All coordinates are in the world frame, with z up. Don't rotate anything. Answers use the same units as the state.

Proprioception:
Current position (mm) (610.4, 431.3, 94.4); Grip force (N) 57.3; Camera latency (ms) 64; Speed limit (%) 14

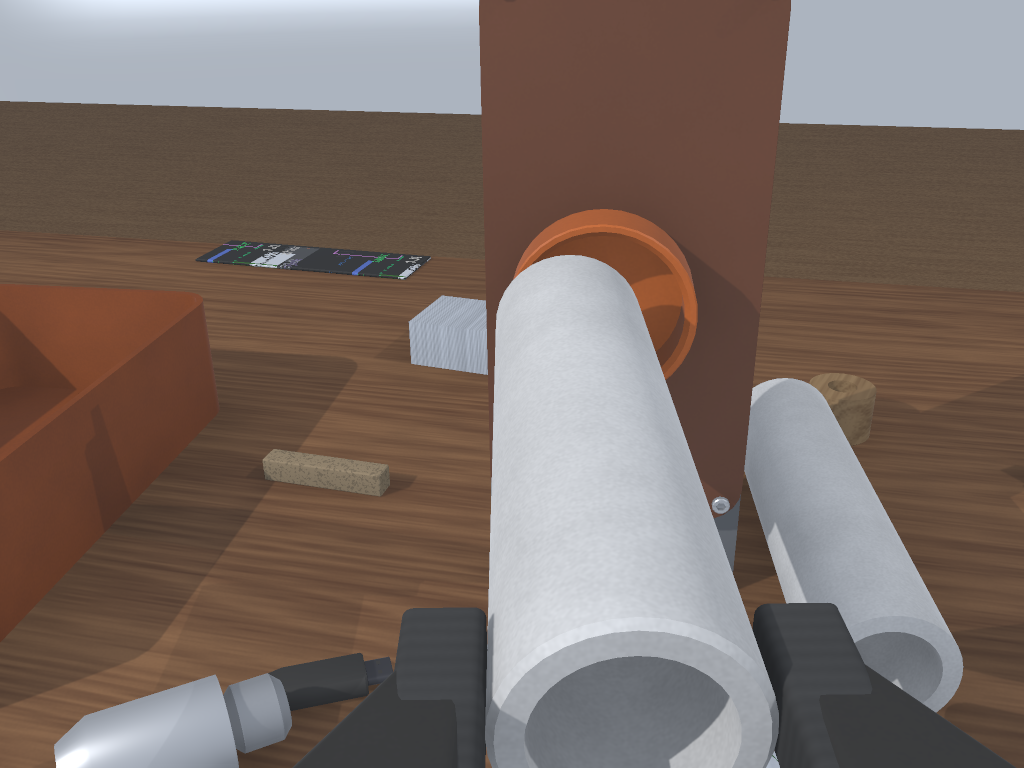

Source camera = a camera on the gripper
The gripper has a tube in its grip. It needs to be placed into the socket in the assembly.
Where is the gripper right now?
(610.4, 431.3, 94.4)
